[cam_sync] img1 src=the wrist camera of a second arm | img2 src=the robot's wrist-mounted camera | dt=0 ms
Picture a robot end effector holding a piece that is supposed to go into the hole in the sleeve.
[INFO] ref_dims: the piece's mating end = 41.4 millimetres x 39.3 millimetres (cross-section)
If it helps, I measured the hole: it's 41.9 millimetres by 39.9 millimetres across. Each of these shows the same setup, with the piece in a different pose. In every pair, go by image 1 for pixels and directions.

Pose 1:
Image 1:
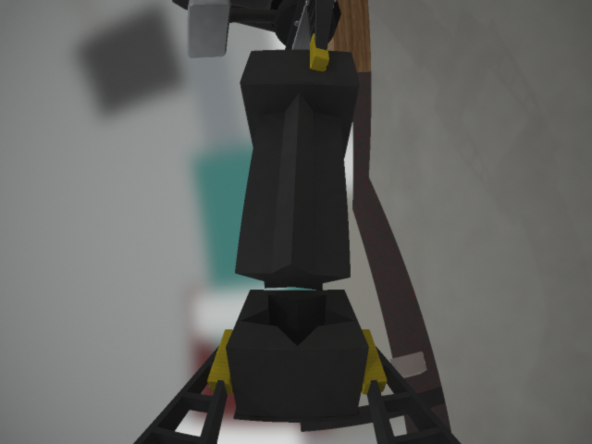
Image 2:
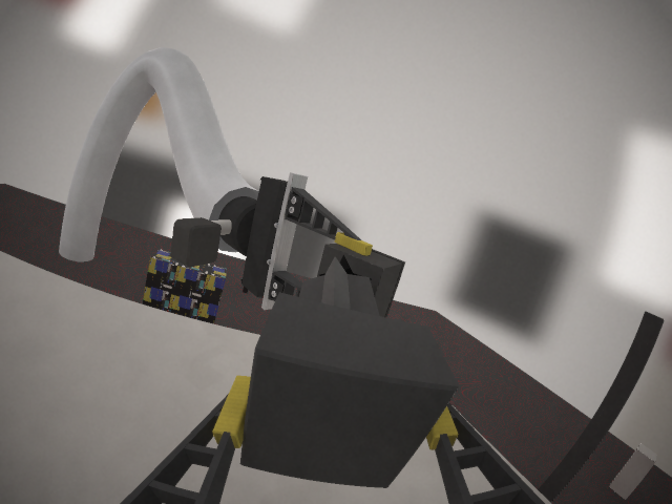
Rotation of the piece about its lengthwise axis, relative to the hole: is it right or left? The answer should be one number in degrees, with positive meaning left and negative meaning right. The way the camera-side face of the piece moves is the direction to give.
1
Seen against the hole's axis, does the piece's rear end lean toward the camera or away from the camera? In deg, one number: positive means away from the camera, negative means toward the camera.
34
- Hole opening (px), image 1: (297, 313)
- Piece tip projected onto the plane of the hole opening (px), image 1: (292, 310)

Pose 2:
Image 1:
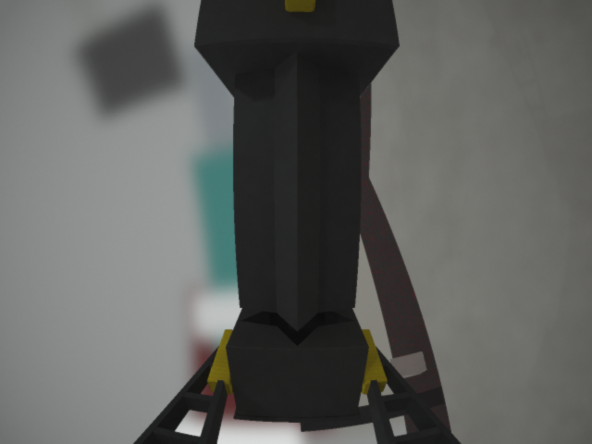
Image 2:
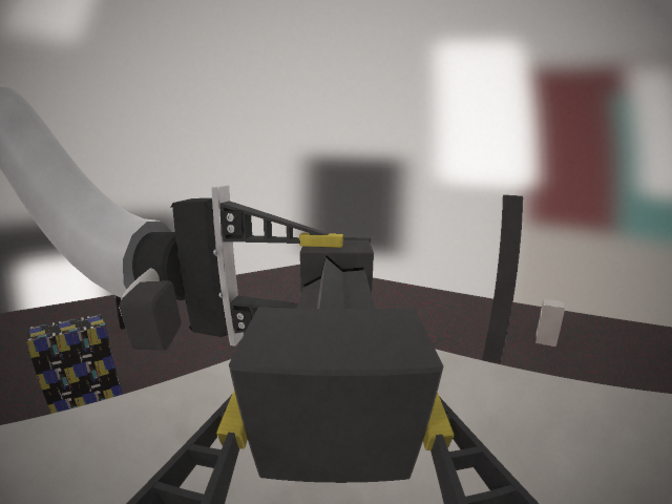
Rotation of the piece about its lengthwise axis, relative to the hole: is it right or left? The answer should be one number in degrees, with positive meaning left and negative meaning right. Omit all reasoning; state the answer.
0
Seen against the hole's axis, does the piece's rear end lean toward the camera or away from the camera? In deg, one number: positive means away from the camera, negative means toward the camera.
0
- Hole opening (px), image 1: (297, 313)
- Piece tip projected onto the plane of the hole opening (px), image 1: (297, 313)

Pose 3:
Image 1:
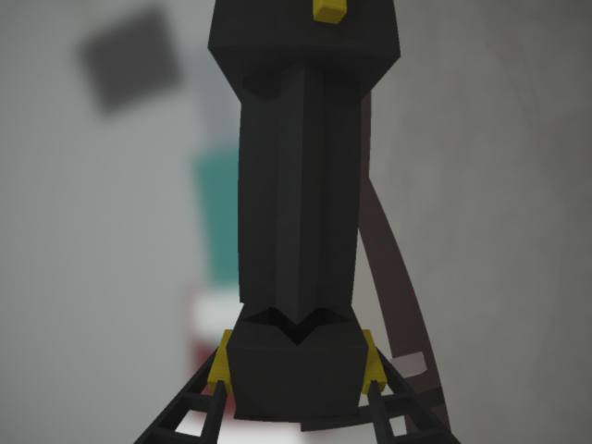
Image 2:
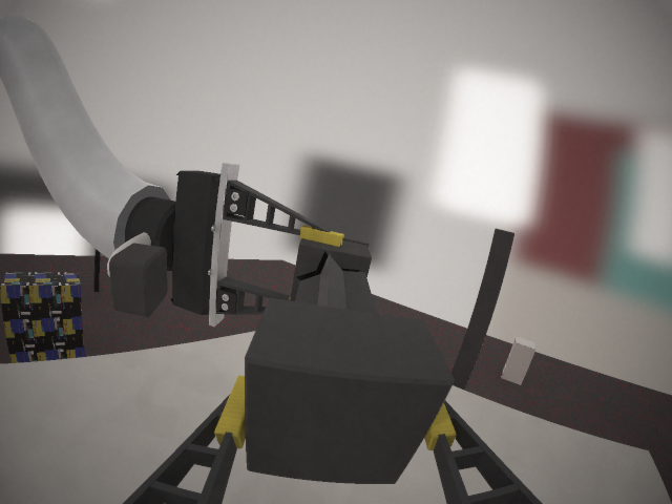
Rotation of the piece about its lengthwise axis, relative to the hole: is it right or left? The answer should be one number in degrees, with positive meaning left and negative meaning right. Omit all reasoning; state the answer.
-1
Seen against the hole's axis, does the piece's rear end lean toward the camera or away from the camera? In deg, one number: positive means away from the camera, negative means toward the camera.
1
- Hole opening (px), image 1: (297, 313)
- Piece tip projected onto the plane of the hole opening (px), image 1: (295, 309)

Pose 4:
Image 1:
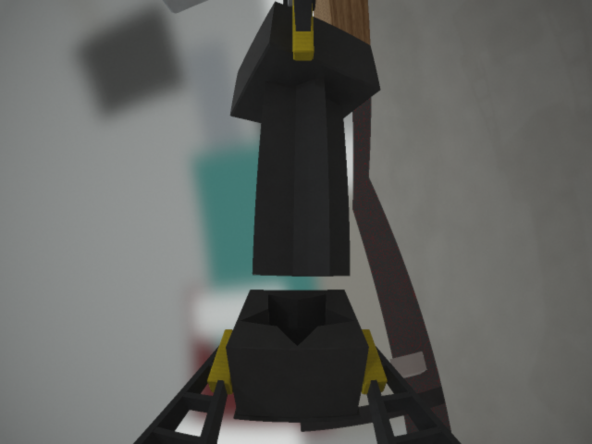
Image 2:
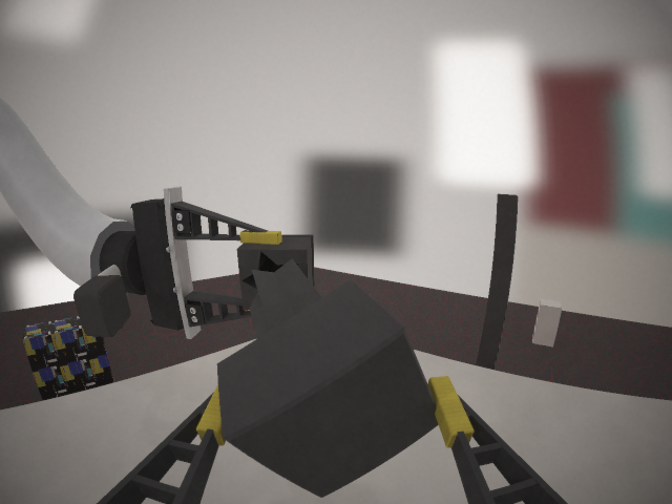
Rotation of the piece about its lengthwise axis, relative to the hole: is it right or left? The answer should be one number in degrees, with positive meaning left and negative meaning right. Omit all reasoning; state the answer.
-27
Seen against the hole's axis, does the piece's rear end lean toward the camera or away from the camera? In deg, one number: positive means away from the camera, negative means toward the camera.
21
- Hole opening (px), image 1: (297, 313)
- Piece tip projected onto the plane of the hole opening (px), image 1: (297, 306)

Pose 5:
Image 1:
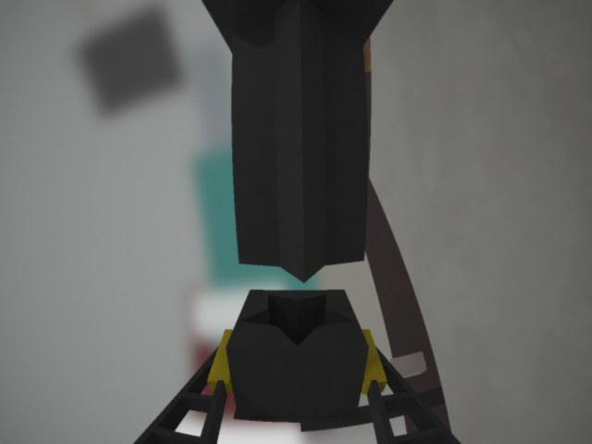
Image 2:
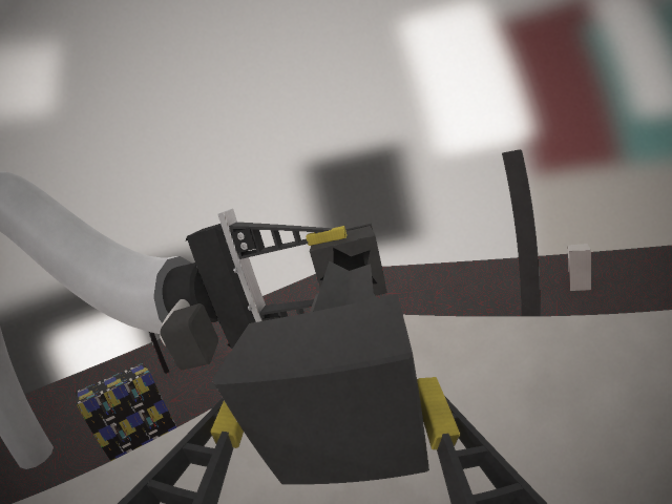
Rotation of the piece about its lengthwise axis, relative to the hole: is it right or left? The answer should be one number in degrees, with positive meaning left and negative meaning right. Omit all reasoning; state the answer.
-1
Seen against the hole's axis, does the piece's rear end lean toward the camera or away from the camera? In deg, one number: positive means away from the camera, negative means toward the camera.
-4
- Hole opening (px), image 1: (297, 313)
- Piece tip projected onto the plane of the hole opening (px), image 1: (301, 316)
